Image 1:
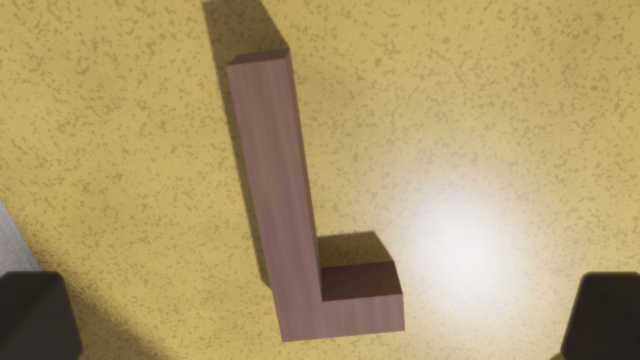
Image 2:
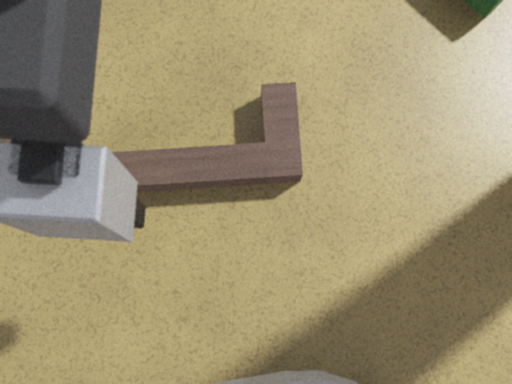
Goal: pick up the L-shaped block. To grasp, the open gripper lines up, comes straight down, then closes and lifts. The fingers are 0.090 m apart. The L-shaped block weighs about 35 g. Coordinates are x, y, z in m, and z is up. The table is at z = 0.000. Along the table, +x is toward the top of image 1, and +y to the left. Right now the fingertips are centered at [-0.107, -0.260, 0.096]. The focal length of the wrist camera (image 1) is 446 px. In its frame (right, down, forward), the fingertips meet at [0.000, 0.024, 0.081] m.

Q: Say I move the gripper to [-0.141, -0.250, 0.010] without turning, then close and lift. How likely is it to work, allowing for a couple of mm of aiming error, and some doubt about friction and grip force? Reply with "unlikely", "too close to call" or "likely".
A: likely

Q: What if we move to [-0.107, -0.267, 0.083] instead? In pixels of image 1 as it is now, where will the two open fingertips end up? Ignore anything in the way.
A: [135, 272] and [568, 272]

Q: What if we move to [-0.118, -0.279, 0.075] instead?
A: [209, 289] and [594, 290]

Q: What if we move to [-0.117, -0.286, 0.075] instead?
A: [237, 285] and [623, 286]

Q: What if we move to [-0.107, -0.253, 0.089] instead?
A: [50, 292] and [513, 292]

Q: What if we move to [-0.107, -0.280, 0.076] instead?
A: [207, 253] and [612, 253]
